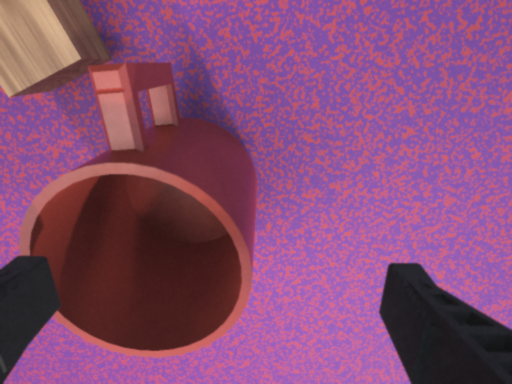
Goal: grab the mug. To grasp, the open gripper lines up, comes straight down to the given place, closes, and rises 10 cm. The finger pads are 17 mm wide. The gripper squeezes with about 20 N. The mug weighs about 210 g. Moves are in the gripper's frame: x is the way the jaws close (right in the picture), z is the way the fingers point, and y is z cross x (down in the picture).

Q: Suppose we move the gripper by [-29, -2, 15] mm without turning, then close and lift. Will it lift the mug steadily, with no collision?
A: Yes.

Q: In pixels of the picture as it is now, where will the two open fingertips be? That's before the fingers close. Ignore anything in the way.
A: [0, 249] and [287, 254]

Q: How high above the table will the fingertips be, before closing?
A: 79 mm
